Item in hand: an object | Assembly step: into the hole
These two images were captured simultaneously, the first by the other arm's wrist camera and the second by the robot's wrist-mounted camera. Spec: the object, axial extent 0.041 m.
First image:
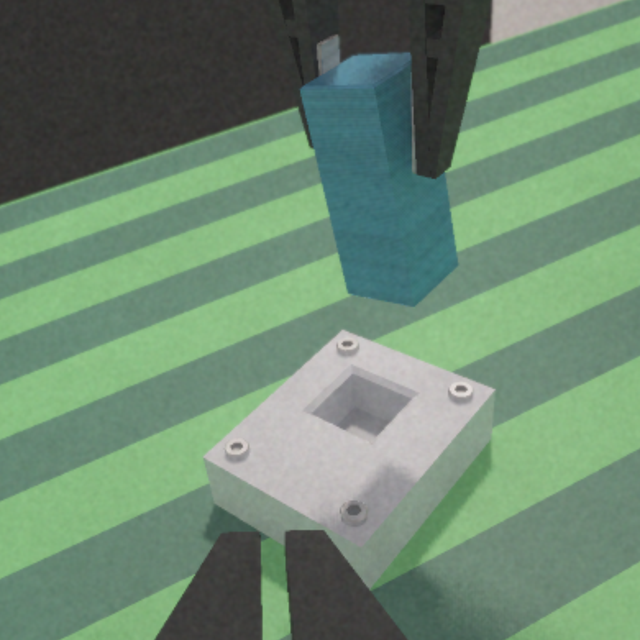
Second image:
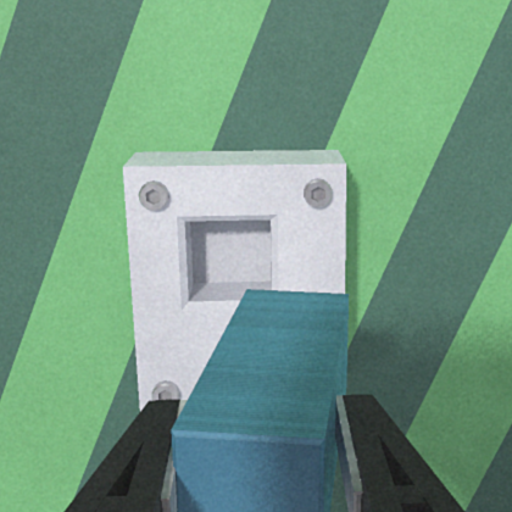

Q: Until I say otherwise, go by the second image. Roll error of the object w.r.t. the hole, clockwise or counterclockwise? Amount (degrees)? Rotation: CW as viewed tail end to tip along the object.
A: 1 degree clockwise

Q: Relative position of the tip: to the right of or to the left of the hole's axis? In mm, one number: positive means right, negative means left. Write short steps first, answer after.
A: Tip at (297, 337), hole at (229, 263)
Gap along the axis ≈ 37.3 mm
Pushed straight in, it lands at (288, 260)
Its miss has a component of 59.6 px right
Scale that way ≈ 5.11 px/mm
Offset = 59.6 / 5.11 = 11.7 mm
Answer: 11.7

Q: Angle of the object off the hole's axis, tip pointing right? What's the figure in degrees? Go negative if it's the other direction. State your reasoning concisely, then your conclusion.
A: Tip at (297, 337)
30 mm back along its center line: (265, 445)
If it were straight, that would be at (310, 444)
The difference has a component of 45.0 px left
At about 8.82 px/mm, that's 45.0 / 8.82 = 5.1 mm
Its tail end leans asin(5.1 / 30) = 10° that way, so its tip points right
Answer: 10
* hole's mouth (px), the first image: (361, 402)
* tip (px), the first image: (403, 281)
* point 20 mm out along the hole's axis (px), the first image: (356, 333)
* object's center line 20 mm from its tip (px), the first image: (384, 185)
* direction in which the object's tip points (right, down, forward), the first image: [0.26, 0.81, 0.52]
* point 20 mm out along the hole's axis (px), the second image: (224, 299)
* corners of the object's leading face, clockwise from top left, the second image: (250, 291), (345, 295), (343, 382), (251, 377)
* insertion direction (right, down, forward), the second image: [-0.09, -0.27, 0.96]
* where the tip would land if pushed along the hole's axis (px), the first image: (405, 421)
